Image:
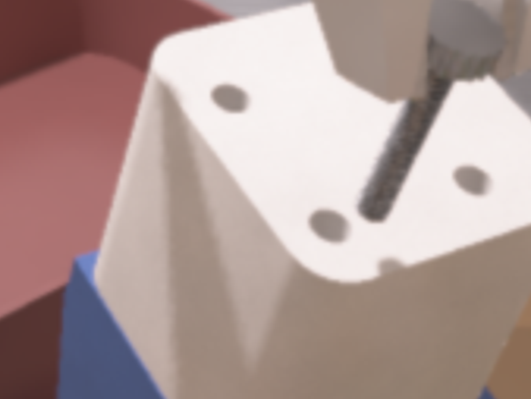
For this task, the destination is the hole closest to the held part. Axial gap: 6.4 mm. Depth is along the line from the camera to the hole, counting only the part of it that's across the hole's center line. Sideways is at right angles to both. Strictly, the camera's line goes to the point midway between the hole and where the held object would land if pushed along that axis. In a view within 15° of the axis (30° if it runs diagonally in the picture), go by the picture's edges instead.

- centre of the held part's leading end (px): [370, 211]
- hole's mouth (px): [330, 226]
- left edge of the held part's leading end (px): [353, 203]
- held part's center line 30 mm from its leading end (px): [451, 44]
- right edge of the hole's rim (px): [351, 235]
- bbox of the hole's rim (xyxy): [308, 208, 352, 243]
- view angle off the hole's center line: 46°
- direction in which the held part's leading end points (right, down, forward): [-0.25, 0.80, 0.55]
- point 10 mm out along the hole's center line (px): [350, 175]
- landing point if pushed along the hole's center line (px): [357, 242]
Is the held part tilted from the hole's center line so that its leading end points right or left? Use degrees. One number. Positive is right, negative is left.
-3
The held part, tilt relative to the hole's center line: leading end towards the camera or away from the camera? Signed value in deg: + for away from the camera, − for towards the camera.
-3
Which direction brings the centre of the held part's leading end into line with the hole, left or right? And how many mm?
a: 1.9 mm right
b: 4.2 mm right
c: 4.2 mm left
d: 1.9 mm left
c
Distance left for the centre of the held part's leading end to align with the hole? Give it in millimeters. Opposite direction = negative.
4.2
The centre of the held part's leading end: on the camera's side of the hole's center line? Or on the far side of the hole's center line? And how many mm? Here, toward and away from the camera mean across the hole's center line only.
camera's side, 0.9 mm
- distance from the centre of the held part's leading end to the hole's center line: 4.3 mm
